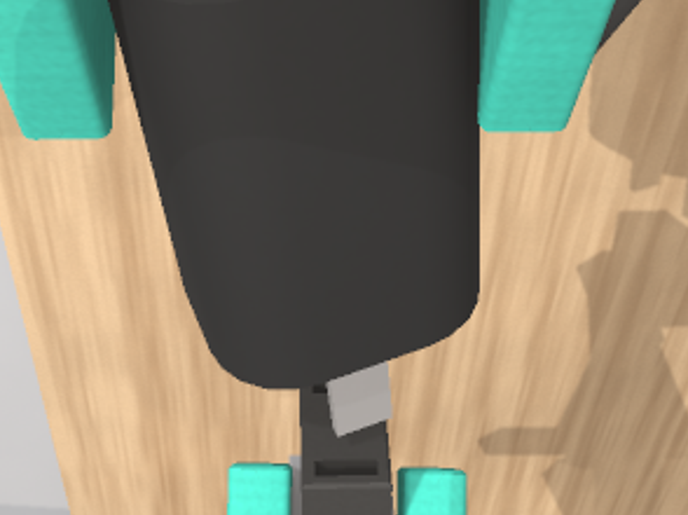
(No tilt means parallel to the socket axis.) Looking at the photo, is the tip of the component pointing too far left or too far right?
It's pointing too far right.

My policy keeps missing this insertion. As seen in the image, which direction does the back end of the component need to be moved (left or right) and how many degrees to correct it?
Right, 6 degrees

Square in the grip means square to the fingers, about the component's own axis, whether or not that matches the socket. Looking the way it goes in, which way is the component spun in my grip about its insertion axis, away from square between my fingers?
Counterclockwise

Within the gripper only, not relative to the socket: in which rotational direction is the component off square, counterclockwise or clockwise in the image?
Counterclockwise

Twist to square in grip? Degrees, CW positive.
+19°

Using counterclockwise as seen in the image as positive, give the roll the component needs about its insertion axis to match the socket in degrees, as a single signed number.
-19

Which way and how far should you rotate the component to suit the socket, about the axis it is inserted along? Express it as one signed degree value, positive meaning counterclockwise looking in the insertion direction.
-19°

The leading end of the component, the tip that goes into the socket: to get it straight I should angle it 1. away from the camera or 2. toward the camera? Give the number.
2
